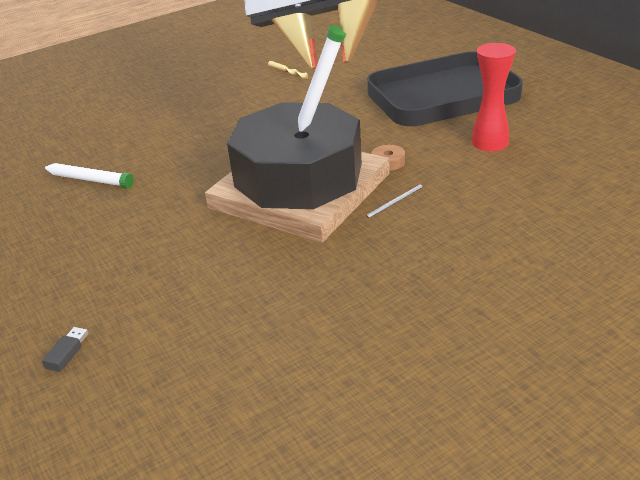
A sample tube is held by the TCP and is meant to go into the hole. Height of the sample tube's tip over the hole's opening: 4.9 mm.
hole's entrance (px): (301, 134)
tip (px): (300, 130)
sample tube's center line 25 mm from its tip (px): (309, 107)
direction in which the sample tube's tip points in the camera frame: [-0.31, 0.71, 0.63]
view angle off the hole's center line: 61.9°
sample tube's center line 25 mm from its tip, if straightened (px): (298, 104)
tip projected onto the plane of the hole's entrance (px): (301, 135)
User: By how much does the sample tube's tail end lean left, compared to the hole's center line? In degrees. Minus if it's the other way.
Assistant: -21.9
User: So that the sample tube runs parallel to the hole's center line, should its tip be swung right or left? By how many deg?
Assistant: 21.9° right
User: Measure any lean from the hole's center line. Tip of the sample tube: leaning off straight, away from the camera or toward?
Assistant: Away
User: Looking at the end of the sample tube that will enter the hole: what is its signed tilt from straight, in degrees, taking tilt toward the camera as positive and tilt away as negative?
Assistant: -7.1°
